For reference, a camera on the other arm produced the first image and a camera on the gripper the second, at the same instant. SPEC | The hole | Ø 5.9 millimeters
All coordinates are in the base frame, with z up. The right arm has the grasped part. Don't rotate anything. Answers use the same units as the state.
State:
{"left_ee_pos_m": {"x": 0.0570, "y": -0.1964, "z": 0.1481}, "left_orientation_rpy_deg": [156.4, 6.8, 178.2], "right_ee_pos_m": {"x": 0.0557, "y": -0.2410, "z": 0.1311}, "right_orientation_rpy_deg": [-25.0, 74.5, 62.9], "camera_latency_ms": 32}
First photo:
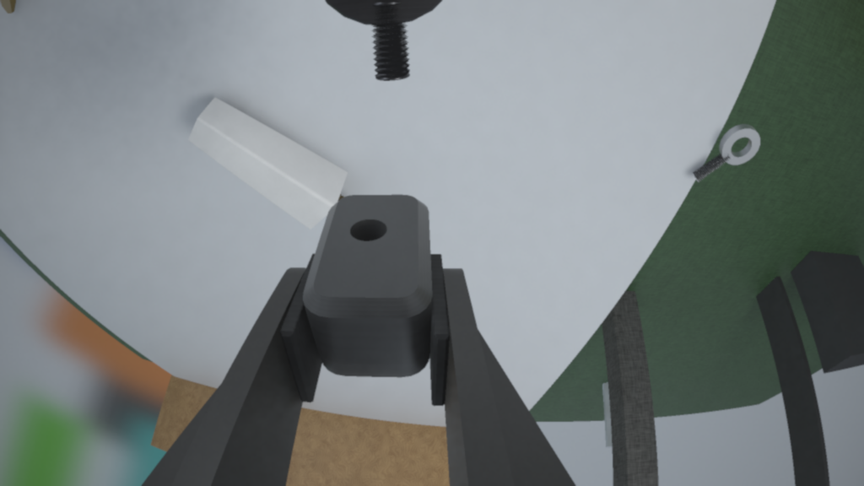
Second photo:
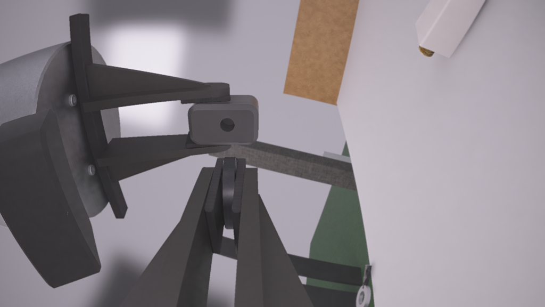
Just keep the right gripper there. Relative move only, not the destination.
{"x": 0.0000, "y": 0.0000, "z": 0.0000}
